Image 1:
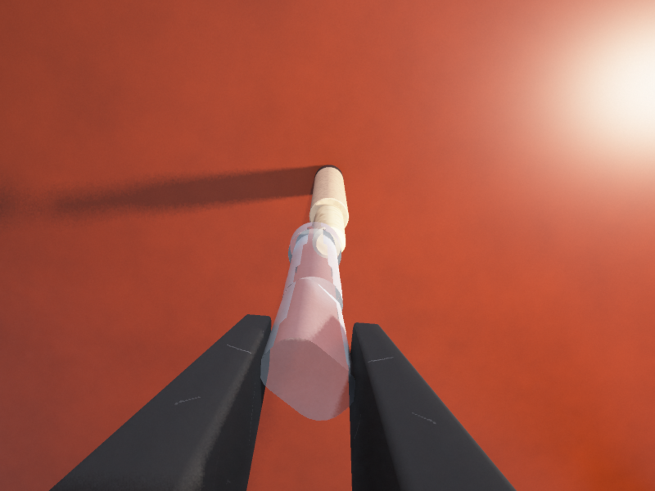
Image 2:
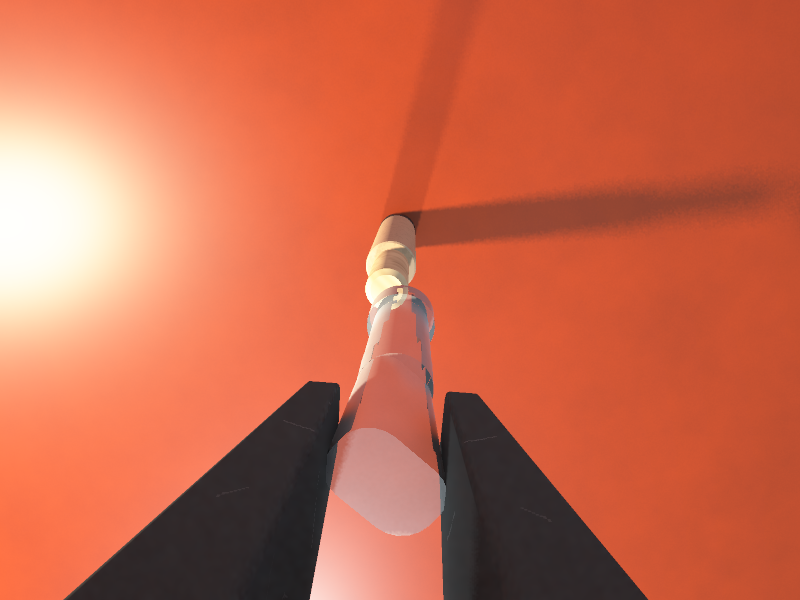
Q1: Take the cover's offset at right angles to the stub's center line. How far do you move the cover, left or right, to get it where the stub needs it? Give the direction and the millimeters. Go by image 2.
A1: 5.1 mm left
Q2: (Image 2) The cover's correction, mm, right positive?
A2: -5.1 mm
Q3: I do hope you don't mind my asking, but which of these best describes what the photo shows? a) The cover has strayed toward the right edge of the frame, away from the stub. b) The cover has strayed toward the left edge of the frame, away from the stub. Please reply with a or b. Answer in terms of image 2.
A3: a
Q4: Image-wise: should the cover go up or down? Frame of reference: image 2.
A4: Up
